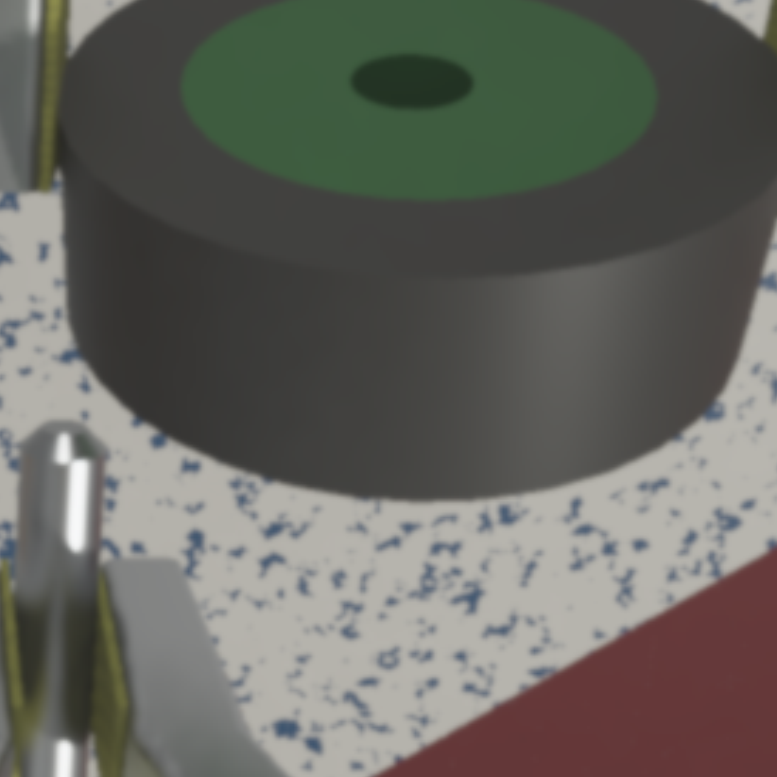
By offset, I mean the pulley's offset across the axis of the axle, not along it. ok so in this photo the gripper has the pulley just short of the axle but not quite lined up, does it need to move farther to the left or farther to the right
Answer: farther to the left

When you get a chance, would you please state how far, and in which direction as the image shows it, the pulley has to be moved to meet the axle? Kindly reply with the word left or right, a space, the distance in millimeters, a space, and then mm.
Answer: left 26.8 mm

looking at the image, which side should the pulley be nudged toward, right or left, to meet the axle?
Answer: left

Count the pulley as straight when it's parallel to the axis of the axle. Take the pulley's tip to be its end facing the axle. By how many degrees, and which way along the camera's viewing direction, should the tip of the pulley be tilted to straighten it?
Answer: 19° toward the camera

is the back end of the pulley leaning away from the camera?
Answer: no

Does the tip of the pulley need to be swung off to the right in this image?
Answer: No.

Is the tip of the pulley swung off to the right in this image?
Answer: Yes.
